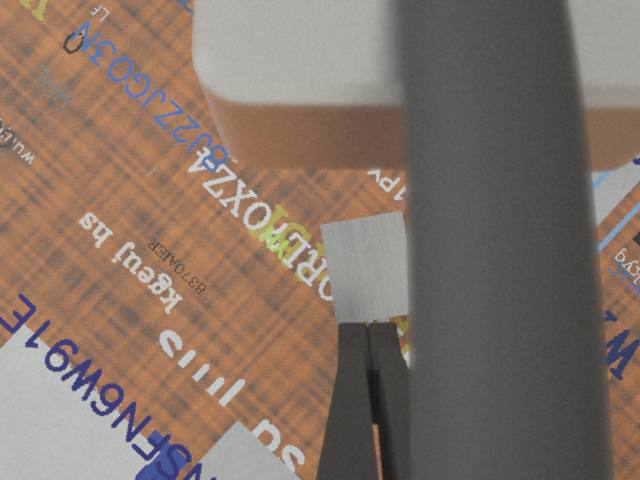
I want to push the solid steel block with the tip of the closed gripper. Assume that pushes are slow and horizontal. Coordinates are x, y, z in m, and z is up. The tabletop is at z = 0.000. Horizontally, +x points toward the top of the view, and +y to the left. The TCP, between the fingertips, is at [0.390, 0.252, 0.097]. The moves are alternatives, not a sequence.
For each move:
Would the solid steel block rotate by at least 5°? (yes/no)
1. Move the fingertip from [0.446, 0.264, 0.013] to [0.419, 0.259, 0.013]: yes
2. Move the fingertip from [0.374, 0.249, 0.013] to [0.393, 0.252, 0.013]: yes
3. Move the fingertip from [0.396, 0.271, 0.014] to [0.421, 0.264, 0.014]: yes
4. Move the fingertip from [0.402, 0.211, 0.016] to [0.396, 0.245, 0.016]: yes
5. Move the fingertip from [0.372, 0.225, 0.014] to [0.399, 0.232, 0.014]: yes
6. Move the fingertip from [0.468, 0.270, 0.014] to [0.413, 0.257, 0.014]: yes
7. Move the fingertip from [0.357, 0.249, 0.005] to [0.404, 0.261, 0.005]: yes
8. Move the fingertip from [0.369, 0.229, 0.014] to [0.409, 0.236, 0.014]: yes
